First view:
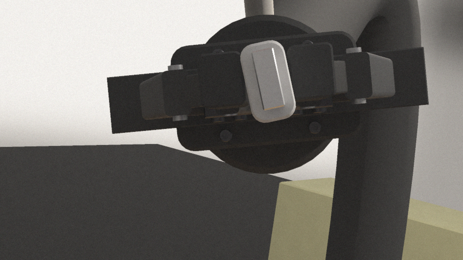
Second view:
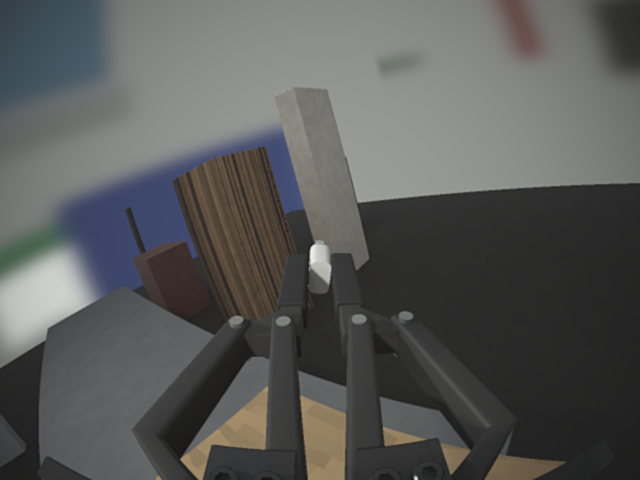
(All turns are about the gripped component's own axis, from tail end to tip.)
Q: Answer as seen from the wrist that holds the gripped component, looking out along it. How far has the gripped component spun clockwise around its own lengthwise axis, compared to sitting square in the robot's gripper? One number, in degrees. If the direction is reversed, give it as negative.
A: 7
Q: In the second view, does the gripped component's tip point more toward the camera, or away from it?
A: away
